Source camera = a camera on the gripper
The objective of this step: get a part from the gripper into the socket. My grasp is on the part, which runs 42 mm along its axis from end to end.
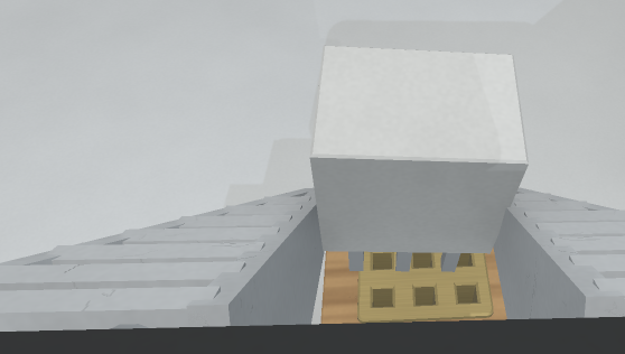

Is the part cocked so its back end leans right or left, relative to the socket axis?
right
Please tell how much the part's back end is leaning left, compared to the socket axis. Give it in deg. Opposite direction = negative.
-3
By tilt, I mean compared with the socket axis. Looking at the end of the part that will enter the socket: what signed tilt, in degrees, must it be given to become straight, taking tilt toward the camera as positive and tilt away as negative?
11°
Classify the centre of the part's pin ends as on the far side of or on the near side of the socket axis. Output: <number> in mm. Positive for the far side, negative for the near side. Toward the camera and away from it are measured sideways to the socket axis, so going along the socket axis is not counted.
-0.6
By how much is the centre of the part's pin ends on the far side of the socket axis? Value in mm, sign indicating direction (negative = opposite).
-0.6
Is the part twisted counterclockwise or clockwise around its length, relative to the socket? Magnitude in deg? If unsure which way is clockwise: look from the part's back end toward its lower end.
clockwise, 2°
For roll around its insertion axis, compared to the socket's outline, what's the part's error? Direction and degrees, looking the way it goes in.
Clockwise 2°
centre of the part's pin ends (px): (402, 243)
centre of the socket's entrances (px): (423, 275)
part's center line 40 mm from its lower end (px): (419, 110)
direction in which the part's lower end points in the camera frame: [-0.10, 0.59, 0.80]
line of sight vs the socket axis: 32°
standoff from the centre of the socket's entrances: 11.3 mm
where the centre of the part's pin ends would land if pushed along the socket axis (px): (401, 277)
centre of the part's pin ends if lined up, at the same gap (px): (426, 241)
